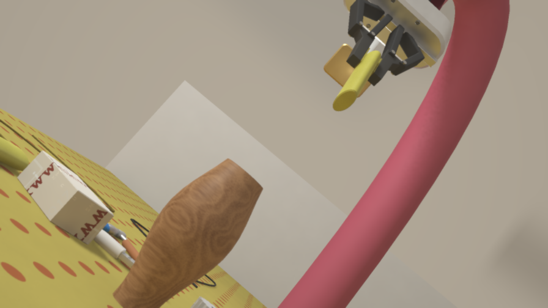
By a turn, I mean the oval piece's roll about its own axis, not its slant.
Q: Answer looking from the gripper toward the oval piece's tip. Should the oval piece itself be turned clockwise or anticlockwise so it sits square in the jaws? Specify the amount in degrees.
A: Clockwise, 1°
